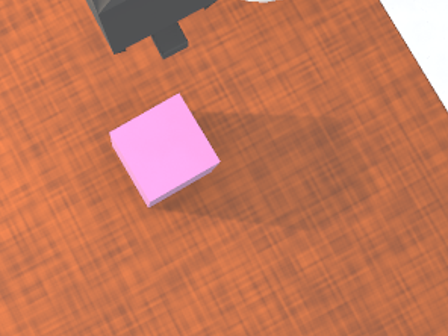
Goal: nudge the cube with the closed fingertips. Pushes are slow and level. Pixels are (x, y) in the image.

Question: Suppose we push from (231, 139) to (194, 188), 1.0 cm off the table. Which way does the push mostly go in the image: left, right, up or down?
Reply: down

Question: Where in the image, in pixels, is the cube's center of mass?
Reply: (163, 153)

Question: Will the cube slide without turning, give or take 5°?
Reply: No.
